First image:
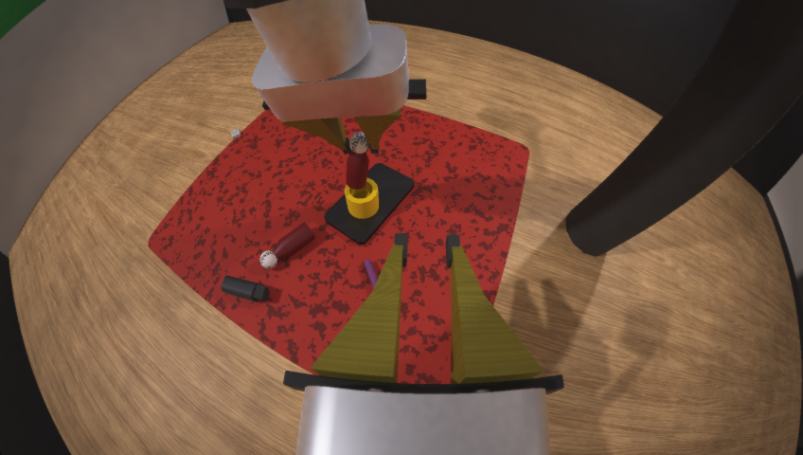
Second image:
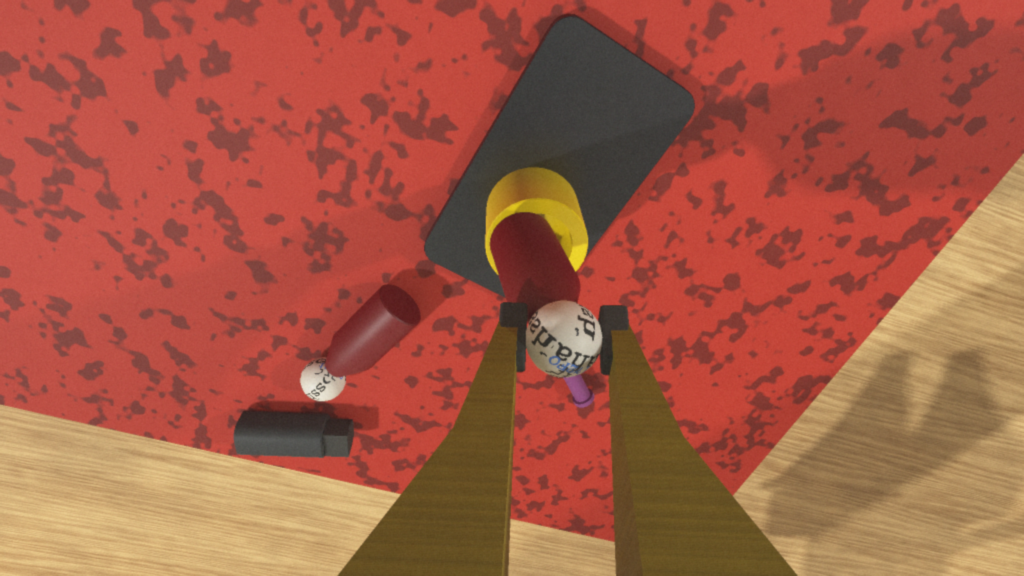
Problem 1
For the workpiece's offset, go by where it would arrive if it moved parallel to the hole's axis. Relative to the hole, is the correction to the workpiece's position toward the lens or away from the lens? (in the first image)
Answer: Toward the lens
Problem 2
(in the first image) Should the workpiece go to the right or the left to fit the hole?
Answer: It should go to the right.
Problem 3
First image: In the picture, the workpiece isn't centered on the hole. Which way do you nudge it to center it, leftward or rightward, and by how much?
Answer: Rightward, 3.6 mm
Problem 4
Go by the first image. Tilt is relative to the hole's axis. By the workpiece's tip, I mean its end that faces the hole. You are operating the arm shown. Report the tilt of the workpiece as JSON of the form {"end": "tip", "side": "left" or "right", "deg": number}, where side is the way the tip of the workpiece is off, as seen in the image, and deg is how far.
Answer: {"end": "tip", "side": "left", "deg": 9}
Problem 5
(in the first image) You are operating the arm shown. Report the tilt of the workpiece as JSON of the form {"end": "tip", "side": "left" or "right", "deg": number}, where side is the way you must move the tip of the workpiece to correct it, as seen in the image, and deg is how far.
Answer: {"end": "tip", "side": "right", "deg": 9}
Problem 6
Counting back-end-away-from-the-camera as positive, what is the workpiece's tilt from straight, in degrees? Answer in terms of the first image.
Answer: -2 degrees
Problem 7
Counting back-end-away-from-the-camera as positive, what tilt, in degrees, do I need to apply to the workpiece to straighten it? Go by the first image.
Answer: 2 degrees
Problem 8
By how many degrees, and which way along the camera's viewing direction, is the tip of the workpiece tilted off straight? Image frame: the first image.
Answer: 2° away from the camera
